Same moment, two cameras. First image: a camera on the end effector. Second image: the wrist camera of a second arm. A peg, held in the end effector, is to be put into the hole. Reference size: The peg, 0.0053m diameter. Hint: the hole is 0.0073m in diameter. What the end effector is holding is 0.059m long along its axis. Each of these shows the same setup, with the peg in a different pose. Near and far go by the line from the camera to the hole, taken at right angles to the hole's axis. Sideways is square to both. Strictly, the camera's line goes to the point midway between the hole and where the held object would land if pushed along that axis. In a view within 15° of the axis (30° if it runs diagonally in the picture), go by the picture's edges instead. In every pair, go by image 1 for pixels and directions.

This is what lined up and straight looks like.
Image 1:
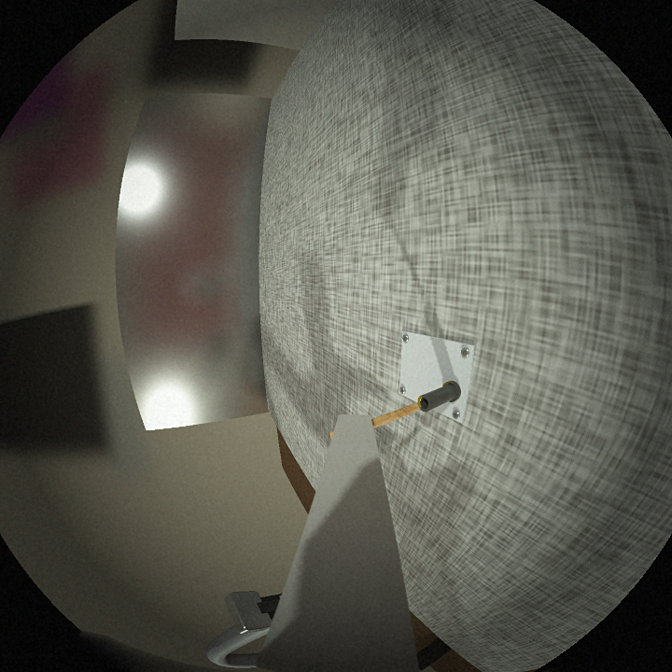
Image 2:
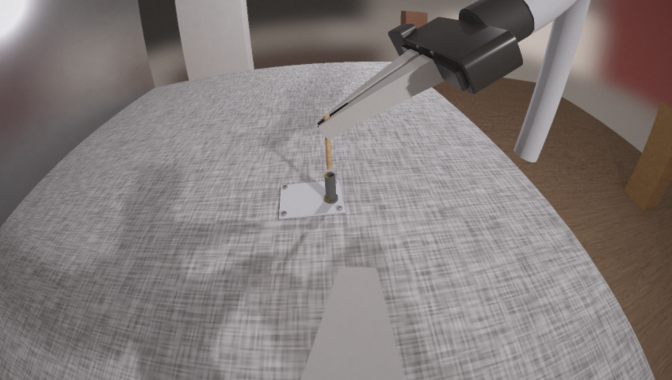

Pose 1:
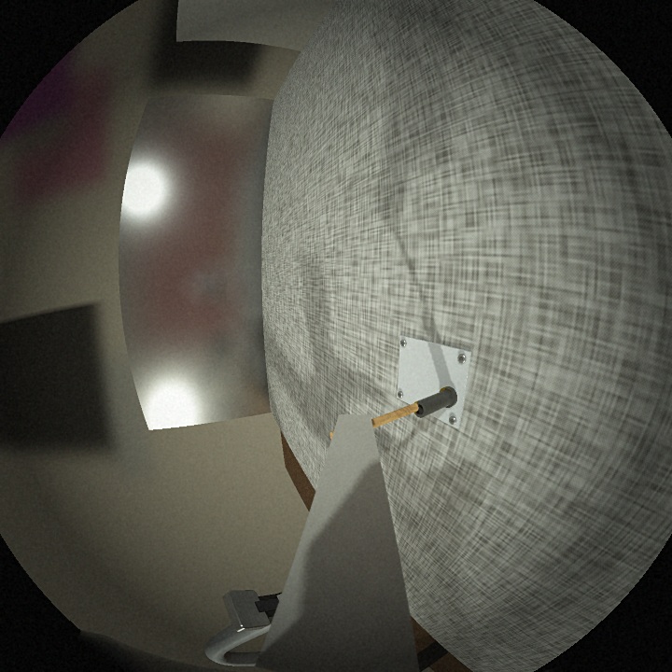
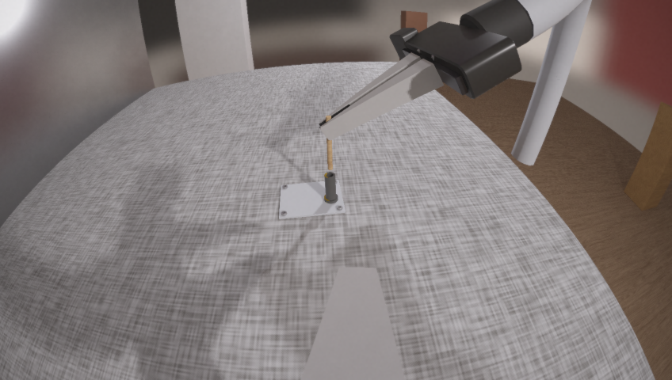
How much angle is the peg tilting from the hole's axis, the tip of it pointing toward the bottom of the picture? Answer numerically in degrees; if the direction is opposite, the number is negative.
-0.6
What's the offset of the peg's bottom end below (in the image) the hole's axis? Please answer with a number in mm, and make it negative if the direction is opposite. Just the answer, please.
-2.4
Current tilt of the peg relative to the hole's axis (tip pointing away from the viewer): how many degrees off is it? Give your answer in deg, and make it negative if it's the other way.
0.7
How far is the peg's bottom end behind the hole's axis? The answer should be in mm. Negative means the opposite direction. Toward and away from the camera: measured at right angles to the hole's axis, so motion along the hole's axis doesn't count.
-3.2
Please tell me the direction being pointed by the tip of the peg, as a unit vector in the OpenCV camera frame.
[0.88, -0.10, 0.47]

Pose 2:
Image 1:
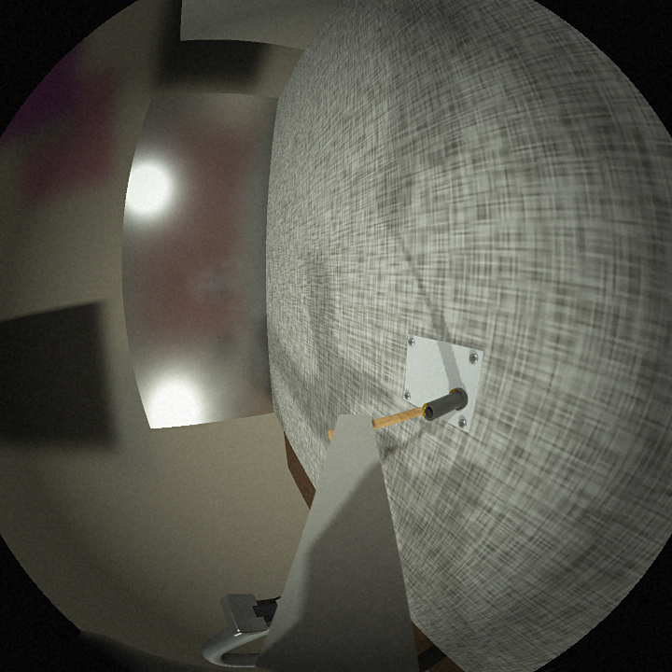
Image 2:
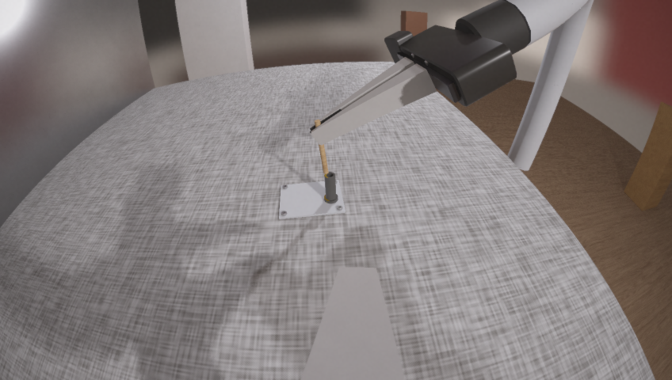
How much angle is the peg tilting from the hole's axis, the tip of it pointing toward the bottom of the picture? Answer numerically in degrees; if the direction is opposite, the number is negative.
3.3
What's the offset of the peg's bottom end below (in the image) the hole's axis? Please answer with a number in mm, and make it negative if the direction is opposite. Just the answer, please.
-2.5
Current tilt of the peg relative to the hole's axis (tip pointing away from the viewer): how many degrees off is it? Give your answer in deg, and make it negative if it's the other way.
-3.8
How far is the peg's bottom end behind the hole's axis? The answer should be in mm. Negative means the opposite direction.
2.9
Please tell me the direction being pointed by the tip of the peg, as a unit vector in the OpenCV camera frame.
[0.93, -0.07, 0.36]

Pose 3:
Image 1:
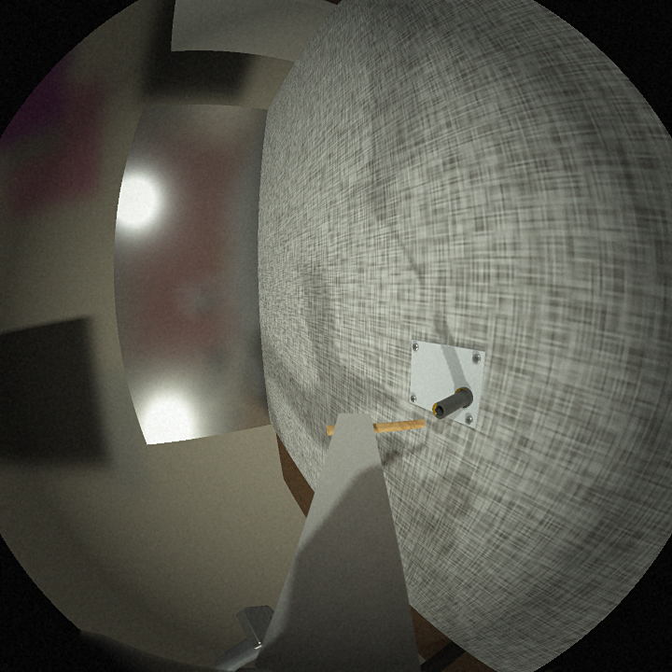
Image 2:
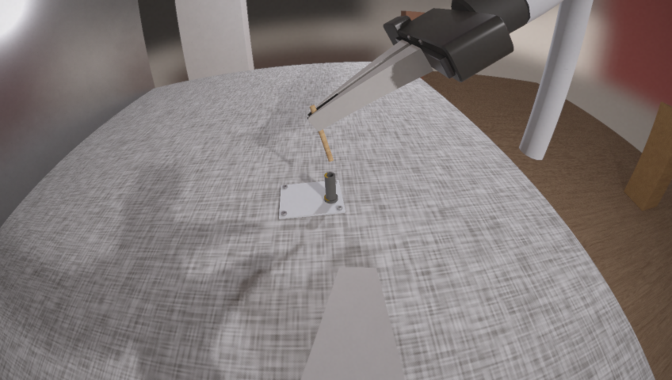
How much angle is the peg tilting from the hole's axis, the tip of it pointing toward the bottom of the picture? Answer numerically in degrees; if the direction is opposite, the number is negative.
16.1
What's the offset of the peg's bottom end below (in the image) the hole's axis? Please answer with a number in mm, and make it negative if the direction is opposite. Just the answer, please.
2.5
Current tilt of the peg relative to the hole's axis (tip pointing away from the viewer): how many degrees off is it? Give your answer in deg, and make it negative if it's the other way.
-5.2
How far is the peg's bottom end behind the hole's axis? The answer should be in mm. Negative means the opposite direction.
-0.5
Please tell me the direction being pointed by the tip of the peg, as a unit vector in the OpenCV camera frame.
[0.96, 0.08, 0.27]
